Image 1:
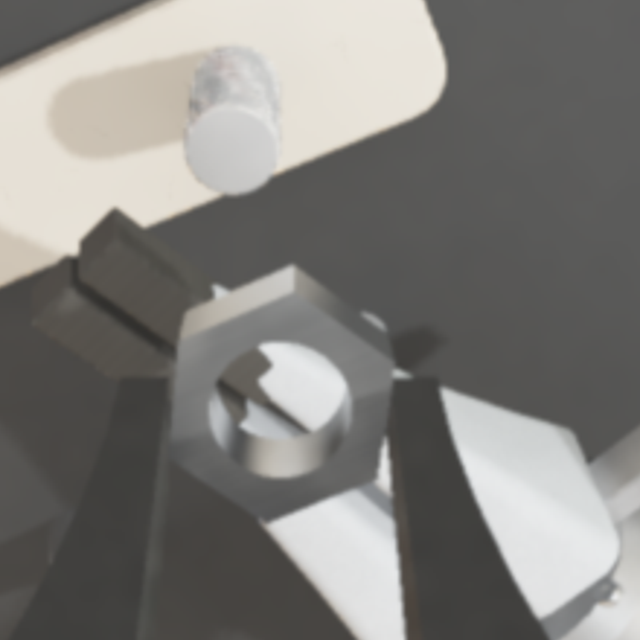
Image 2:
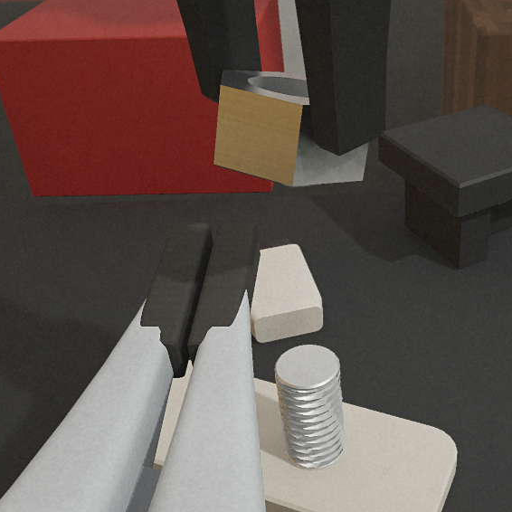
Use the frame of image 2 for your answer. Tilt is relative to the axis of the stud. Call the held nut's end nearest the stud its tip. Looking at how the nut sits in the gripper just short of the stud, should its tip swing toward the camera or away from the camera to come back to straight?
Its tip should swing 9° away from the camera.
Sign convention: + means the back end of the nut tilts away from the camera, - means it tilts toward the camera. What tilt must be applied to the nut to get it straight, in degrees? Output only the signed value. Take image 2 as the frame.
-9
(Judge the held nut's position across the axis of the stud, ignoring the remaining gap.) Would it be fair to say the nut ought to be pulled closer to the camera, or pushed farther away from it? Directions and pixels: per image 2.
pushed
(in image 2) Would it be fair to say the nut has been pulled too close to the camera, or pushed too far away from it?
pulled
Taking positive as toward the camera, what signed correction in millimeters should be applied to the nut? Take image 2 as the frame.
-9.6 mm
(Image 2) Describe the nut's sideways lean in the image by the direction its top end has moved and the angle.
Right, 12°
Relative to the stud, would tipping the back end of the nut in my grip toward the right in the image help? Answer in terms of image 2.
No
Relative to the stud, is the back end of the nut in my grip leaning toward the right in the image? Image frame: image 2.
Yes
